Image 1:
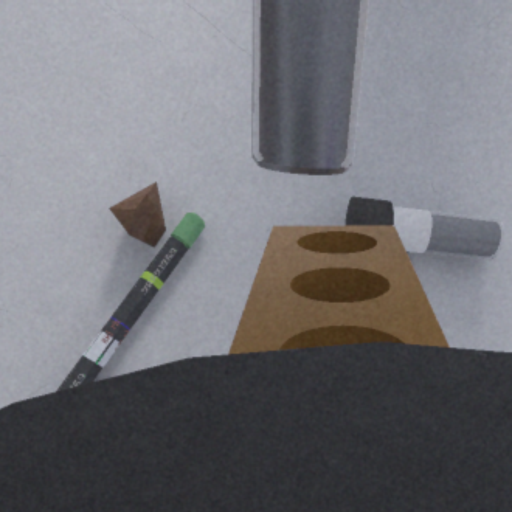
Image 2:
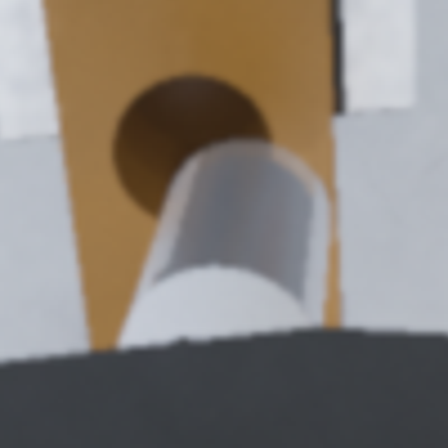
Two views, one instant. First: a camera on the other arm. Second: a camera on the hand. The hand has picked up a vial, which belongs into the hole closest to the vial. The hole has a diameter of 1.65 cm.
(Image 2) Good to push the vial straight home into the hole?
Not yet. Swing the vial's rear end 4.4° right, pivoting on its tip. Shift the vial 0.57 cm left and 0.14 cm away from the camera. Then slide it straight in.

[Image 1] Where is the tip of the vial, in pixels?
(302, 166)

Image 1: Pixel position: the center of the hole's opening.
(340, 283)

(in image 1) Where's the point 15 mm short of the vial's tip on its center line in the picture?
(308, 45)

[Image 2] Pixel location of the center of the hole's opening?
(192, 152)

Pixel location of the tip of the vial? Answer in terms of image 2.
(248, 213)

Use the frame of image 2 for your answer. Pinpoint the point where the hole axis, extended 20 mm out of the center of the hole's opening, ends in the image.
(184, 233)

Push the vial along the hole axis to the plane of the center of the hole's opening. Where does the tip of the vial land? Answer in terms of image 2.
(248, 142)

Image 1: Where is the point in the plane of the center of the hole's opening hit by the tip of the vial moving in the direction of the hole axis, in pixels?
(304, 284)
